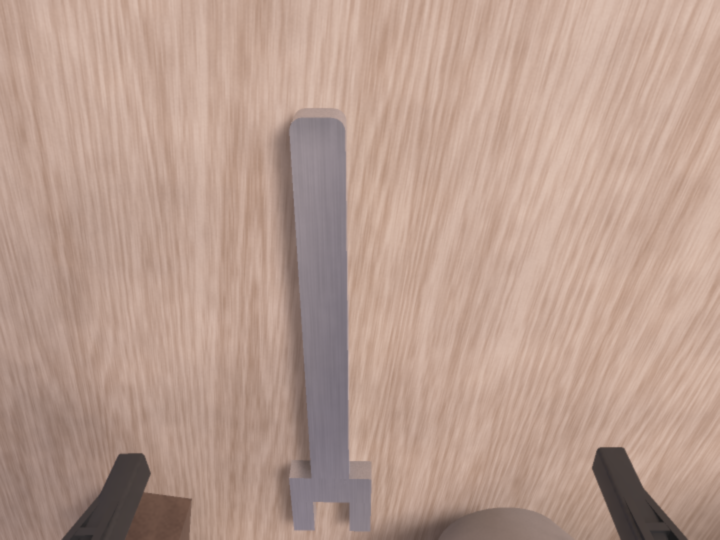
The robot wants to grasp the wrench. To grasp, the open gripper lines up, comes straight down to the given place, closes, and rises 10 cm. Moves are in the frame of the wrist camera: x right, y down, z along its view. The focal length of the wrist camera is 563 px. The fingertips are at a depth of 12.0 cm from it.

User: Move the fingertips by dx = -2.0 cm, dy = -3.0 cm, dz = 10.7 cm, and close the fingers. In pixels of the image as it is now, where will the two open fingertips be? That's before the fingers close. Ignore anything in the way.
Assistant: [197, 299] and [432, 294]

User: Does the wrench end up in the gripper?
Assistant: No
